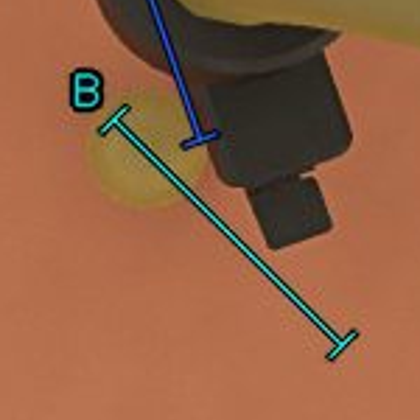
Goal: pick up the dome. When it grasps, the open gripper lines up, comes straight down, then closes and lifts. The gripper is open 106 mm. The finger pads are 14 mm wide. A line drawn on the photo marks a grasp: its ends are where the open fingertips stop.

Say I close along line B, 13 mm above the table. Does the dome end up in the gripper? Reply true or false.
false
